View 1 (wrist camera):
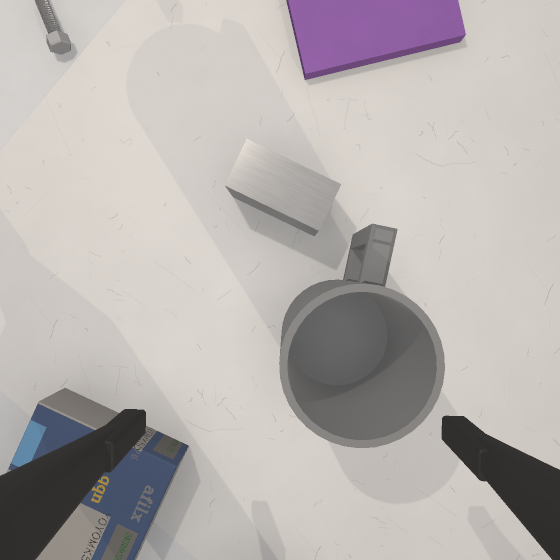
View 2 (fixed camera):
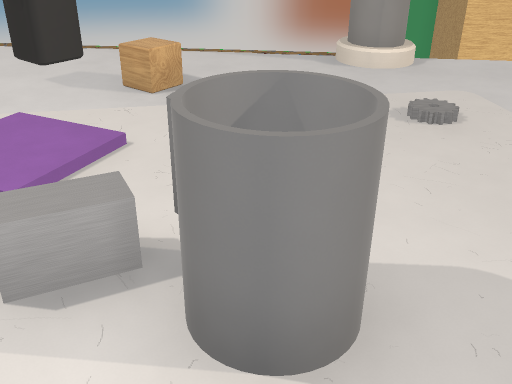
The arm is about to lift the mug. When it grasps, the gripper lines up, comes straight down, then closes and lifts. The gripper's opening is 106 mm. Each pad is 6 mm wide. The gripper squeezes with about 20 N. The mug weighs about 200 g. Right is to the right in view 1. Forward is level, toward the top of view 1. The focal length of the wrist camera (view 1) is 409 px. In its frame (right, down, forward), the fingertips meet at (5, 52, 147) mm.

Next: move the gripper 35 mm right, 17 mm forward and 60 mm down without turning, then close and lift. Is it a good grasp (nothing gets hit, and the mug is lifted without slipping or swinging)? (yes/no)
yes

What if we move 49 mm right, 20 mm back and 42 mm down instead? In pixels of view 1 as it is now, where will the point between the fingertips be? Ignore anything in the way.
(396, 433)

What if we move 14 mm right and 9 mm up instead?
(334, 434)
